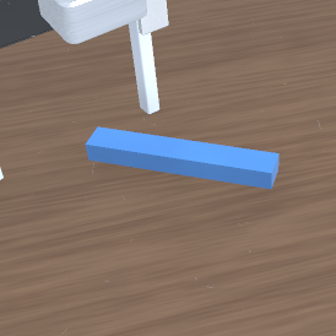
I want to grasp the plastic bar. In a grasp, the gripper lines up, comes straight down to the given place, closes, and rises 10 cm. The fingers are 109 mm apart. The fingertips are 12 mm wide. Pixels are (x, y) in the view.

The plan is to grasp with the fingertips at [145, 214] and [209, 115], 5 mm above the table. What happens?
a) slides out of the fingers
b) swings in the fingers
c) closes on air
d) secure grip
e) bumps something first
d
